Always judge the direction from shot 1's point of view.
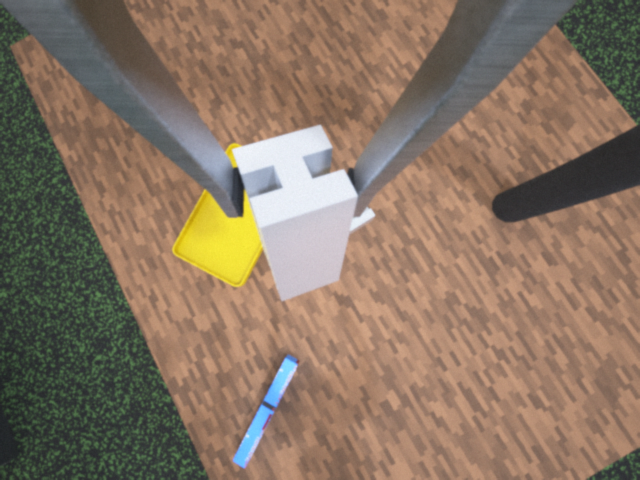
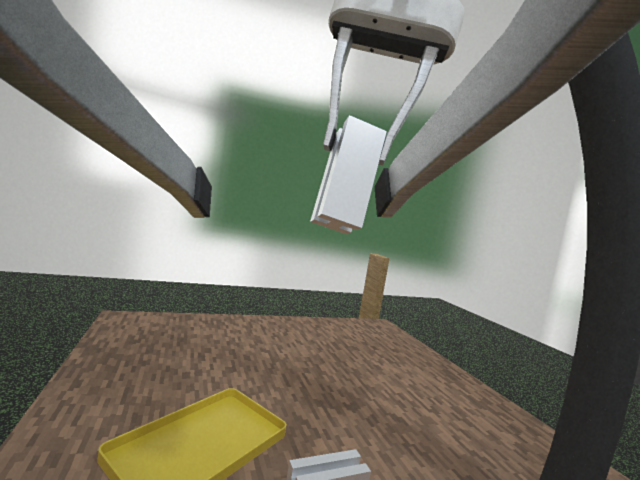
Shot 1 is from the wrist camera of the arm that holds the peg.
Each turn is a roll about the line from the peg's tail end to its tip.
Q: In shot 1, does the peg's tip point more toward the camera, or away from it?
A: Away
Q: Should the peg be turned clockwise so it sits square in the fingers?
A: Yes
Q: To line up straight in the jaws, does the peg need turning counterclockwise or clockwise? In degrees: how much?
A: Clockwise, 19 degrees
